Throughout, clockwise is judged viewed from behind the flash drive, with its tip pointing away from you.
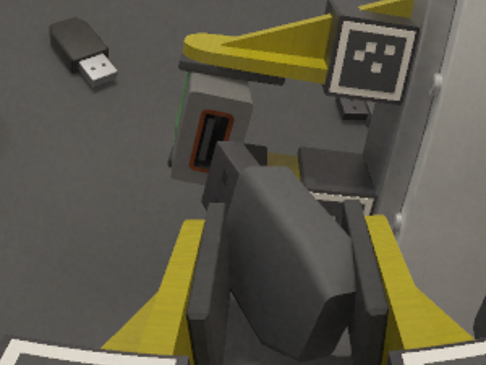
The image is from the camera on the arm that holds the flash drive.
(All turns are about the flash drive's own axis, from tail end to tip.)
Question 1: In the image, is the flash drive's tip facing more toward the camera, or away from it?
Away
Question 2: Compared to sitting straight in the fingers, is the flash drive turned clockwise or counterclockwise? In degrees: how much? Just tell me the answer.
19° clockwise
